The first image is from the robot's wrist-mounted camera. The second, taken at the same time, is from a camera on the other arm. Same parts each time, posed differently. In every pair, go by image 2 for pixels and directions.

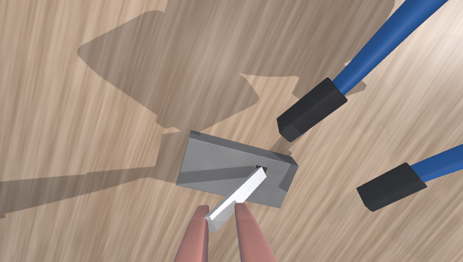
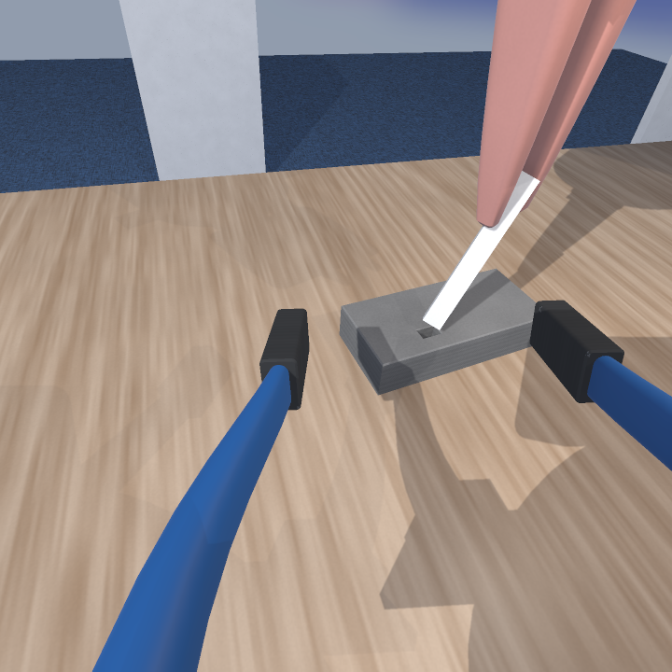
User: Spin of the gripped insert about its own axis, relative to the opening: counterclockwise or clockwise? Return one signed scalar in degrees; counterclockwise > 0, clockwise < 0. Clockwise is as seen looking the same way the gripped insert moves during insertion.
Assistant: -42
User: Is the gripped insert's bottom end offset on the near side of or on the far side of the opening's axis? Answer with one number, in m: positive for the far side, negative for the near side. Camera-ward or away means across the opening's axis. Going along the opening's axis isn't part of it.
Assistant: +0.0002
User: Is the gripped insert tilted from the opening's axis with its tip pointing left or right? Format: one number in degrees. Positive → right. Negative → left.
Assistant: -19
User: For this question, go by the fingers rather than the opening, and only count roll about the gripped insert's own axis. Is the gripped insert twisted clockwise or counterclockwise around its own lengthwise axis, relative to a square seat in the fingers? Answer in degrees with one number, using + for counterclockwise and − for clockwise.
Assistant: +29
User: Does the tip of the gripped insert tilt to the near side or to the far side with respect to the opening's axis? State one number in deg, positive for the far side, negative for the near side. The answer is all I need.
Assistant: -28
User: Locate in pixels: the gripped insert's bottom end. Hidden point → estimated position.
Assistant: x=431, y=323
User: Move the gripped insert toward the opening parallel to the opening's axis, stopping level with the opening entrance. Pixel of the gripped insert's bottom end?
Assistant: x=429, y=331

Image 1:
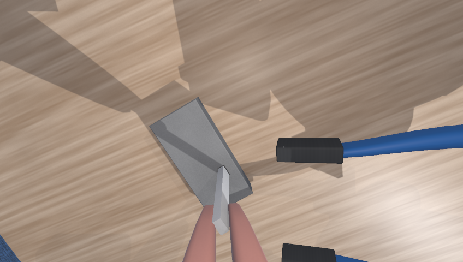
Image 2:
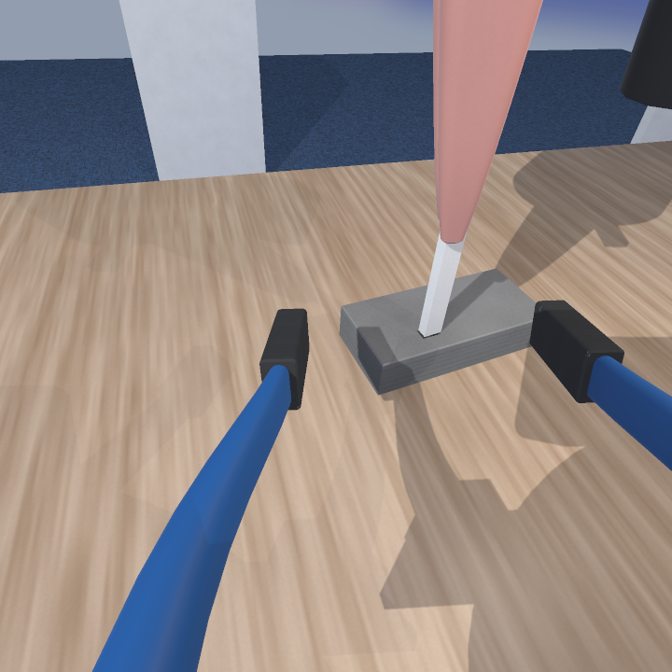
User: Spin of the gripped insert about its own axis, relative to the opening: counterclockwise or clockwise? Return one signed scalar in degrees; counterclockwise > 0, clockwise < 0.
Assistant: +2
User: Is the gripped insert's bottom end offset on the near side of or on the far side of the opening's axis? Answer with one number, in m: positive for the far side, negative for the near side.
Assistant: +0.0002
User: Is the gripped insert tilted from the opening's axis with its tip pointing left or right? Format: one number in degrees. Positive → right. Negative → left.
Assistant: 0
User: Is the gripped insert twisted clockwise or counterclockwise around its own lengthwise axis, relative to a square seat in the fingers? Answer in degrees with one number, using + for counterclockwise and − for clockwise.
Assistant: +30
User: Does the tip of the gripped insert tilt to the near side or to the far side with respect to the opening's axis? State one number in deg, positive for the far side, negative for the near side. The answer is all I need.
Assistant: 0
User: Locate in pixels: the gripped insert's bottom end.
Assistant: x=429, y=330
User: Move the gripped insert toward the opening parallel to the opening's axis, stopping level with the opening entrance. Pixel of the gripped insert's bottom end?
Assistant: x=429, y=331

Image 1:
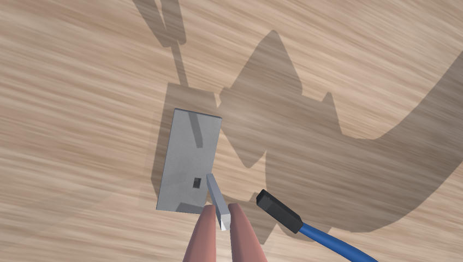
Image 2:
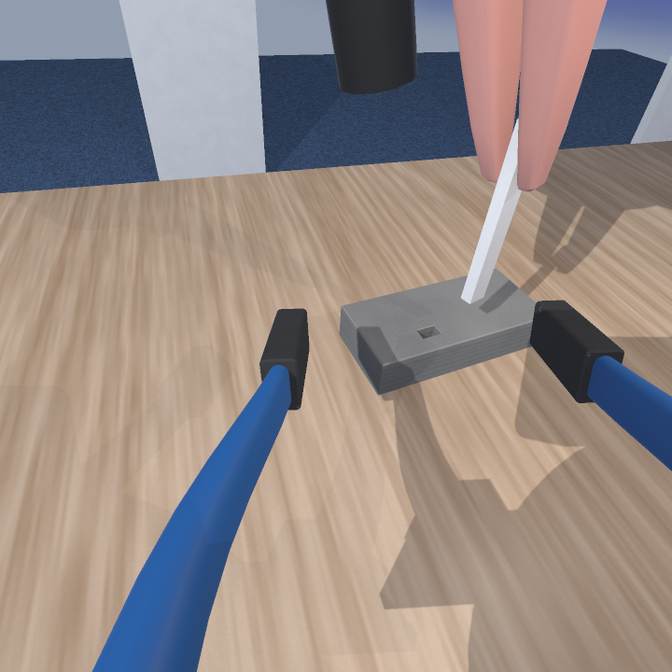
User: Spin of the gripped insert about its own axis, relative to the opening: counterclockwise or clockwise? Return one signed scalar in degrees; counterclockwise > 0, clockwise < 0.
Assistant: +13
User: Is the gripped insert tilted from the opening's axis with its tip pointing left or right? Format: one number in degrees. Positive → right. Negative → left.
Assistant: -1
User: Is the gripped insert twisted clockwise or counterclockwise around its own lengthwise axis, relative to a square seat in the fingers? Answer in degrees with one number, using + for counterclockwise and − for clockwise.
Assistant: -1
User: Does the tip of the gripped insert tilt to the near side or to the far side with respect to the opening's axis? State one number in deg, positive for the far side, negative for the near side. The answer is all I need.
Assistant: -1
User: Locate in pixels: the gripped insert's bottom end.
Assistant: x=472, y=297
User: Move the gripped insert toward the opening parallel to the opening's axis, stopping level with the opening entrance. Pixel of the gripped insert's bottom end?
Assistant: x=460, y=334

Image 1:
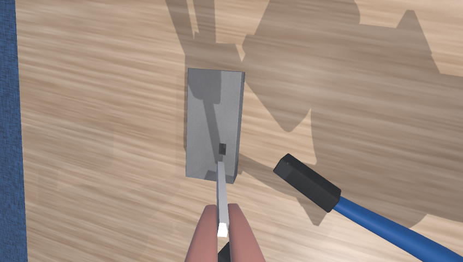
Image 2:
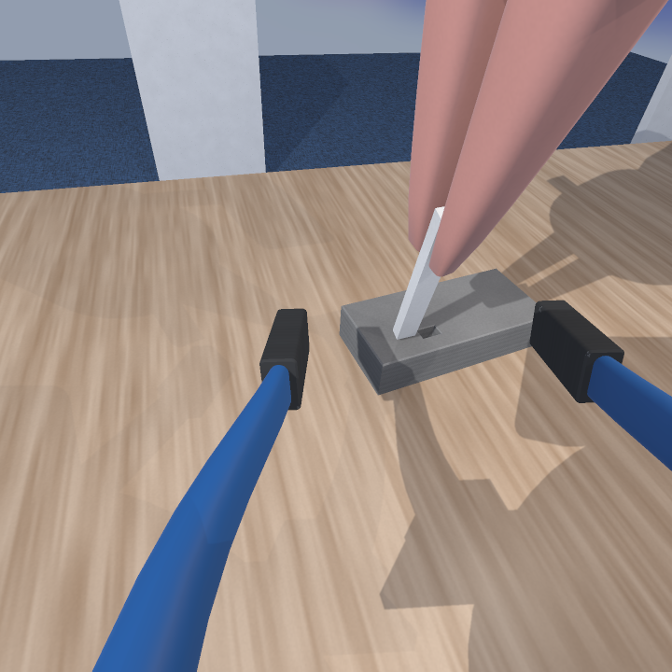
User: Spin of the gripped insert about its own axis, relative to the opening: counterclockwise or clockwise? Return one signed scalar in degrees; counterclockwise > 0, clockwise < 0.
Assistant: -5
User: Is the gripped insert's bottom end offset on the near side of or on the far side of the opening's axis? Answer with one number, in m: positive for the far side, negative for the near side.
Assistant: -0.0072
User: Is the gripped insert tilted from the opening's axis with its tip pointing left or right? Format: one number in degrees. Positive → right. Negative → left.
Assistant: -6
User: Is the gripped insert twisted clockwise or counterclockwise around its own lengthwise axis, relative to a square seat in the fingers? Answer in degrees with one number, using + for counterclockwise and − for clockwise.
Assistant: -10
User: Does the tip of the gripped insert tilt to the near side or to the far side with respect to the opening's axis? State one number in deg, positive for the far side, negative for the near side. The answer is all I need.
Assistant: +15
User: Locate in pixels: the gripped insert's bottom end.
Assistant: x=403, y=332
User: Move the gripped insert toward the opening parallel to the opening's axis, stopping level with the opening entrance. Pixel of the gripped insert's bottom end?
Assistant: x=402, y=338
